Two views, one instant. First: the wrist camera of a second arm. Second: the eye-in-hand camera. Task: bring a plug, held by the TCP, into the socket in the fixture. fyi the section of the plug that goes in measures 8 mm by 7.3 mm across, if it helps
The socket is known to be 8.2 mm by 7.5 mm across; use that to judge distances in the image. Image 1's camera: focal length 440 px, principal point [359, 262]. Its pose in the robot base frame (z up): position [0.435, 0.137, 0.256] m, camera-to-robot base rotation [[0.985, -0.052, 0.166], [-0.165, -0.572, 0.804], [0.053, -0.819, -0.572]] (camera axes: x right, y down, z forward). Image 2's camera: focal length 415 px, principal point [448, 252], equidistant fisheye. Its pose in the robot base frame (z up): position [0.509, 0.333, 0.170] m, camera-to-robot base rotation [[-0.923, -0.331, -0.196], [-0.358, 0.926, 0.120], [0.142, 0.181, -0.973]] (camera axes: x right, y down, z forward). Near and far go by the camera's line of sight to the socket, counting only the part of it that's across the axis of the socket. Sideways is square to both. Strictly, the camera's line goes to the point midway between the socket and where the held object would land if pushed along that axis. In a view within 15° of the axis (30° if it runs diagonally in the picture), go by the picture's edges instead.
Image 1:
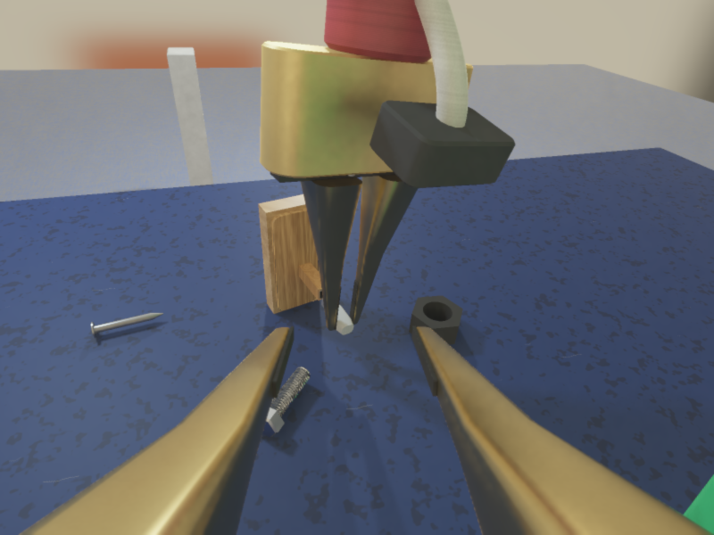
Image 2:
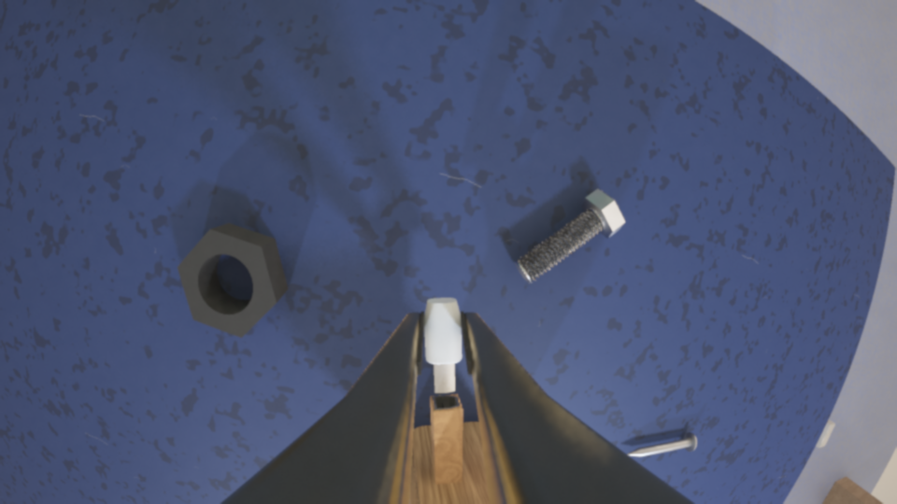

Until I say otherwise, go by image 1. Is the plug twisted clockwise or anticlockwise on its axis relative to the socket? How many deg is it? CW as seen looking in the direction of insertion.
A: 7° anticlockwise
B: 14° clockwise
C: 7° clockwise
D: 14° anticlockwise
C
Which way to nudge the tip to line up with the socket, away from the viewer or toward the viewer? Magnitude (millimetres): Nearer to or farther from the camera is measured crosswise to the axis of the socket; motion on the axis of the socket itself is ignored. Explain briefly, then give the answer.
Image 1: tip at [325, 300], socket at [324, 293]
Image 2: tip at [445, 388], socket at [446, 402]
Let g be the gap along the axis, d the offset away from image 1's camera, and s the offset to the right in image 1
s ≈ -2.7 mm
In image 1 it looks 4.9 mm out along the axis: 0.73 g + 0.69 d = 4.9
In image 2 it looks -0.3 mm across the axis (right is positive): -0.6 d - 0.8 s = -0.3
Solving: g = 2.8 mm, d = 4.1 mm
Final answer: 4.1 mm toward
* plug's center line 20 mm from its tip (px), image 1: [338, 317]
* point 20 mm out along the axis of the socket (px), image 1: [336, 308]
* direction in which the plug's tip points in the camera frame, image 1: [-0.52, -0.58, 0.63]
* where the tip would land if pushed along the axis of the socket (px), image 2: [445, 395]
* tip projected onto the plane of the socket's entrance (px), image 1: [323, 298]
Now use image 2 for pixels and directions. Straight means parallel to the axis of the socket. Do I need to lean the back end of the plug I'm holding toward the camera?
Yes.
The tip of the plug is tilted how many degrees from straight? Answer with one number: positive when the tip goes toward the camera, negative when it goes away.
+5°
